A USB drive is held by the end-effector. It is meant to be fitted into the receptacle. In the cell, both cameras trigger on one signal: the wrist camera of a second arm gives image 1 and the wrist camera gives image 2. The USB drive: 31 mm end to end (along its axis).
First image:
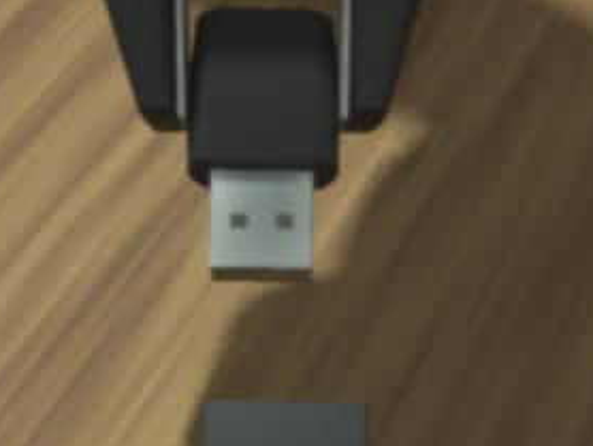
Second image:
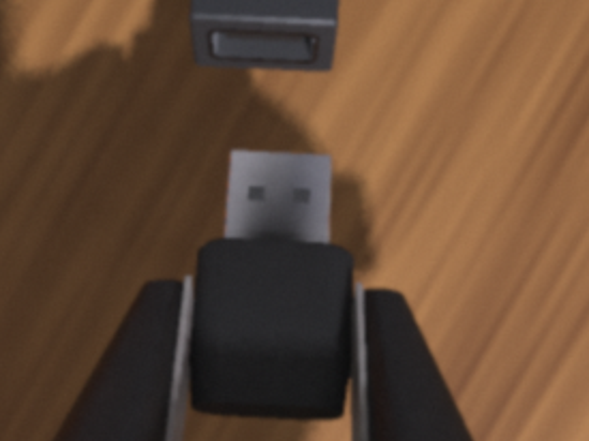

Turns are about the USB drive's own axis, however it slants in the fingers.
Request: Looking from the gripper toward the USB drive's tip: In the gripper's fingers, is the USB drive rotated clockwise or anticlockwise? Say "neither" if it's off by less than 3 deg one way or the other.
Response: neither
